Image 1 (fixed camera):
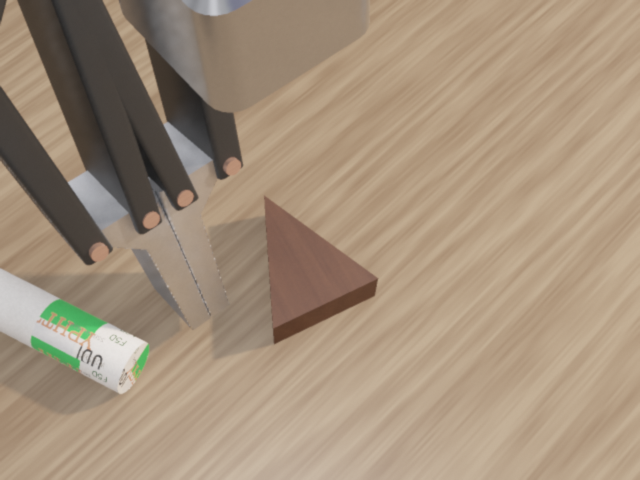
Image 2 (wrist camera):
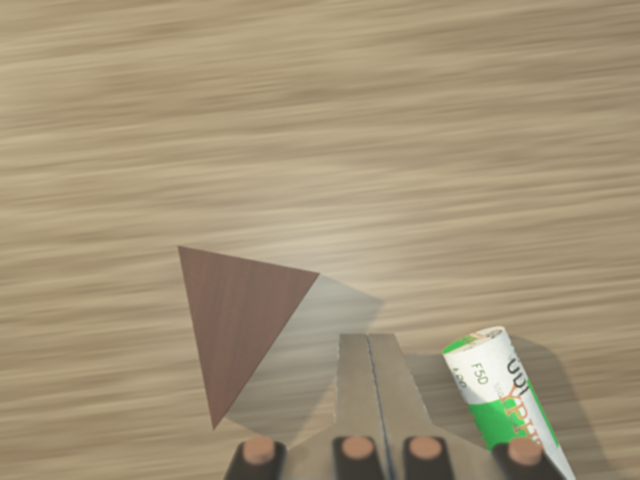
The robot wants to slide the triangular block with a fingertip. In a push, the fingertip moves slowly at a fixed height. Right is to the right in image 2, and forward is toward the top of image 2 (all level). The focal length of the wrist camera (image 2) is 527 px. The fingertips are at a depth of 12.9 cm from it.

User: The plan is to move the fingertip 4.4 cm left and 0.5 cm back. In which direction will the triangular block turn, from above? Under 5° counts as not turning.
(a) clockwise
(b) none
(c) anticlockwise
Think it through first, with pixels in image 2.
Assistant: The push goes from [366, 376] to [188, 397].
In image 2, it goes mostly left.
The center of mass is at [240, 313].
The push's line passes below the center of mass.
Pushing left, below the center of mass, turns it clockwise.
Answer: a
